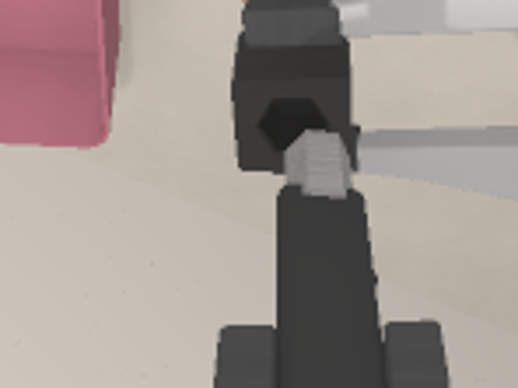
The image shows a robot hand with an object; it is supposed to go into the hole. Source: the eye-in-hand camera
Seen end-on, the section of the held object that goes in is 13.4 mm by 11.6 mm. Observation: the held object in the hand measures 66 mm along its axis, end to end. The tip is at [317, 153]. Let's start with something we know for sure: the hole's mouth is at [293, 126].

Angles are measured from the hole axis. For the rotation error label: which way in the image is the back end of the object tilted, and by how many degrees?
Right, 2°
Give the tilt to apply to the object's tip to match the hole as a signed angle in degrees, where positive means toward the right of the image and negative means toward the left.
+2°
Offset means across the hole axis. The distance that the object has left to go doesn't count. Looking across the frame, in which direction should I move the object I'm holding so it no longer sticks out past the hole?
To the left.
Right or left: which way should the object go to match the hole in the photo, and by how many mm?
Left, 5.0 mm
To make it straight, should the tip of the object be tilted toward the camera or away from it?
The tip should be tilted 2° away from the camera.
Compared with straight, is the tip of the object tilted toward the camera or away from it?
The tip is tilted 2° toward the camera.
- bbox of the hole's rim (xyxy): [260, 100, 326, 151]
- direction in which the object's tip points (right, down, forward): [-0.05, -0.62, 0.78]
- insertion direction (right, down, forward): [-0.03, -0.59, 0.81]
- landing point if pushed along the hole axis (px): [317, 123]
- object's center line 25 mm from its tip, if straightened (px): [318, 230]
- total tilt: 3°
